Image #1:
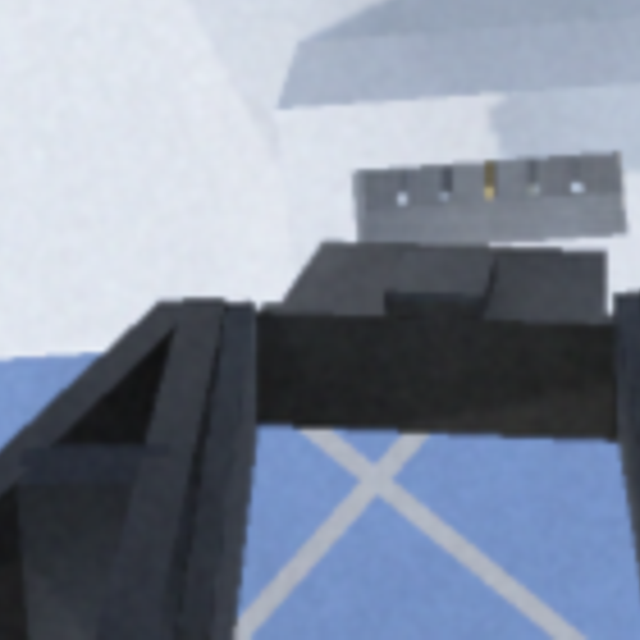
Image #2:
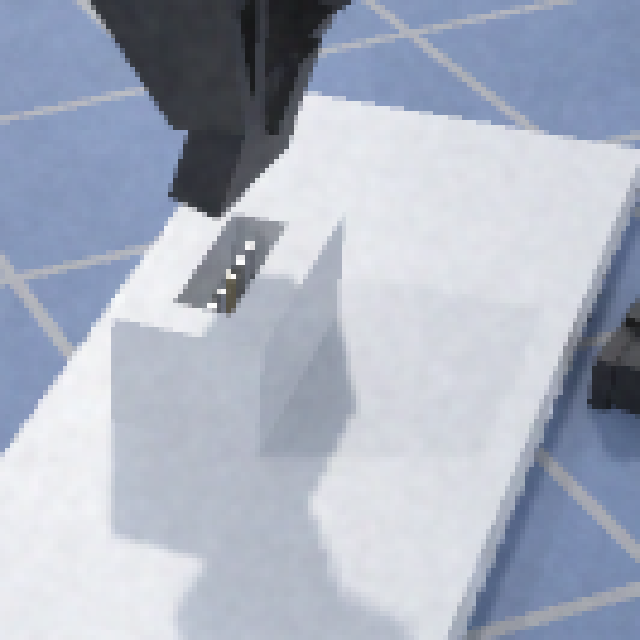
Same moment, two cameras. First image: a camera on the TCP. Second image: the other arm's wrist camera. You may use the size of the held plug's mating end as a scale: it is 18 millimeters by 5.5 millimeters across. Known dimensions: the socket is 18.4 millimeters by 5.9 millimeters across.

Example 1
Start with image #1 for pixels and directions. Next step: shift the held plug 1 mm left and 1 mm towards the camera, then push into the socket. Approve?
No. That move goes the wrong way. Swing the held plug's tail end 4.8 degrees right and 12.0 degrees away from the camera, pivoting on its leading end. Roll it 4.3 degrees counterclockwise, as seen from its tail end. Shift the held plug 1 mm right and 1 mm towards the camera. Then guide it straight in.
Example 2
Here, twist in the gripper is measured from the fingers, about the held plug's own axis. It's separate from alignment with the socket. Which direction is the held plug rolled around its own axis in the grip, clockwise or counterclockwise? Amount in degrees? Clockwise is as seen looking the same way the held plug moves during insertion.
Clockwise, 1.3 degrees
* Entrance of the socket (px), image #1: (489, 203)
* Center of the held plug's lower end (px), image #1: (463, 289)
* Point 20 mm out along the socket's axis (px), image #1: (486, 363)
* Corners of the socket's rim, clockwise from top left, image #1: (350, 170), (621, 151), (628, 235), (358, 253)
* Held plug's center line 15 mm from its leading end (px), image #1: (436, 367)
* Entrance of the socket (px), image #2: (232, 262)
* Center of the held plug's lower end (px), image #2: (228, 174)
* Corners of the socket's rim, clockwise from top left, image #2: (233, 213), (288, 223), (230, 315), (173, 302)
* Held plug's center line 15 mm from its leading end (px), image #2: (268, 44)
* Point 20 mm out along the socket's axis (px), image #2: (239, 86)
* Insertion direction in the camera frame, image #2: [0.06, 0.85, 0.52]
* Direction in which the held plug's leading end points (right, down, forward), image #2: [-0.16, 0.81, 0.56]
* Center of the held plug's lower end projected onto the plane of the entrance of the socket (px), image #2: (225, 252)
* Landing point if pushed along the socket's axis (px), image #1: (466, 222)
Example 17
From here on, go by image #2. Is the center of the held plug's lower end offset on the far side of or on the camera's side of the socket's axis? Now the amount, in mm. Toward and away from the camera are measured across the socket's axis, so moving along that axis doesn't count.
Far side, 2 mm
